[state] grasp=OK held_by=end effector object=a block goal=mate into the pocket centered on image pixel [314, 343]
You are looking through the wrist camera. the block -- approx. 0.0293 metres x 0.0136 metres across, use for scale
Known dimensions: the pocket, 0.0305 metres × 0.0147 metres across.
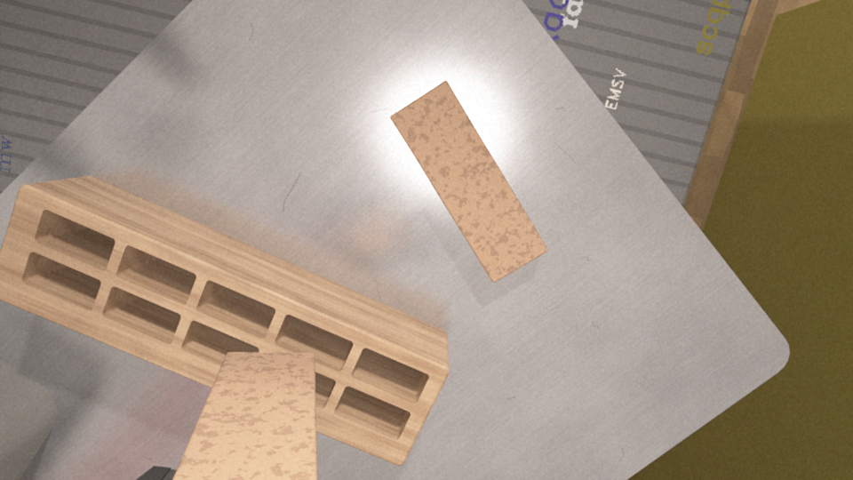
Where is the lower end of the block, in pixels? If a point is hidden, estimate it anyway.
(270, 370)
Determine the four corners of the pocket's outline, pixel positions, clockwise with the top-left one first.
(286, 313), (354, 342), (340, 372), (273, 343)
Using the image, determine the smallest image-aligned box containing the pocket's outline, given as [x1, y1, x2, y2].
[273, 313, 354, 372]
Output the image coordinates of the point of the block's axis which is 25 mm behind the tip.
(264, 402)
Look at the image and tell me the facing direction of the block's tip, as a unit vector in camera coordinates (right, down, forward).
[-0.22, -0.14, 0.96]
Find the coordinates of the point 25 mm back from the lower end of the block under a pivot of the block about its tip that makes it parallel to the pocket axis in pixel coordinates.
(244, 407)
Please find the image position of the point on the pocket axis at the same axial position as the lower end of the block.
(289, 384)
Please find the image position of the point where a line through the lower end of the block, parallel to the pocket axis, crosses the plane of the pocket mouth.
(298, 331)
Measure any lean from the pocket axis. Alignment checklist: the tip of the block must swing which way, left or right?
right
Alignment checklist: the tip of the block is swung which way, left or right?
left
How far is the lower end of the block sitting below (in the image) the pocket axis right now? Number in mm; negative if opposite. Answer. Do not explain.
-5.3
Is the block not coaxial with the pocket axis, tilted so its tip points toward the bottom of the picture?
Yes
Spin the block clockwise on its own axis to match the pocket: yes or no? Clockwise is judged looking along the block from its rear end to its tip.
Yes
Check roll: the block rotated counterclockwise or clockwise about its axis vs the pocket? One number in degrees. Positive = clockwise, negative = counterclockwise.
-19
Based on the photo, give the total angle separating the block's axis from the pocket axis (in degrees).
14
